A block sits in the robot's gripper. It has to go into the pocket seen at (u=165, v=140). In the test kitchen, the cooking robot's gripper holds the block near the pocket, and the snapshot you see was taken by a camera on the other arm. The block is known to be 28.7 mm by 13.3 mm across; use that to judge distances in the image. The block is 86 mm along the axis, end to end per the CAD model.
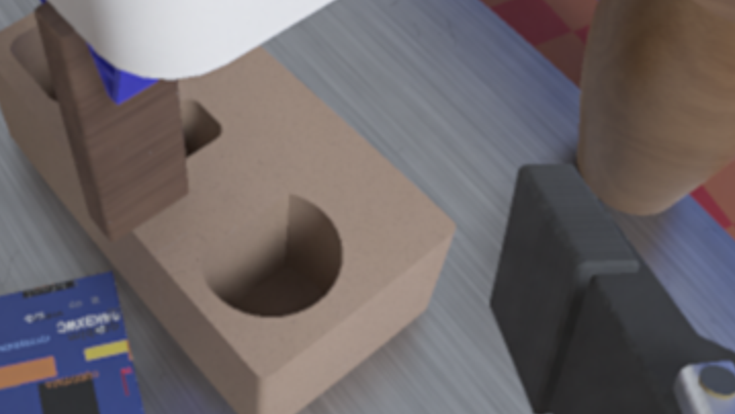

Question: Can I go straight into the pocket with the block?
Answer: No. Move the block 10.8 mm to the right and 23.5 mm away from the viewer. Then guide it straight in.
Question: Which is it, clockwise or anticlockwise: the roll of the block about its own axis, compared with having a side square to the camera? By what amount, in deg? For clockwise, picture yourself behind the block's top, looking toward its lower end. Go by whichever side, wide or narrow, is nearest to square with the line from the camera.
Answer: 26° anticlockwise
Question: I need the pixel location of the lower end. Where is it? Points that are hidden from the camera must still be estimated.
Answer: (139, 203)
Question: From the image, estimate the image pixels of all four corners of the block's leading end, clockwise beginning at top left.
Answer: (89, 214), (165, 166), (189, 192), (112, 242)
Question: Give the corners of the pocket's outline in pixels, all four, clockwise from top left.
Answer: (101, 149), (190, 94), (228, 131), (137, 190)
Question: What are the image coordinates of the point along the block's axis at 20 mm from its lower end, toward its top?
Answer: (131, 164)
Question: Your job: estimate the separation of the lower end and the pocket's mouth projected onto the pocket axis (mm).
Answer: 2.4
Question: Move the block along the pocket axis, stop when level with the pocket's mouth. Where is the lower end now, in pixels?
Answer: (140, 208)
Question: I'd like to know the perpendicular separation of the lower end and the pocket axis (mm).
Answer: 25.8
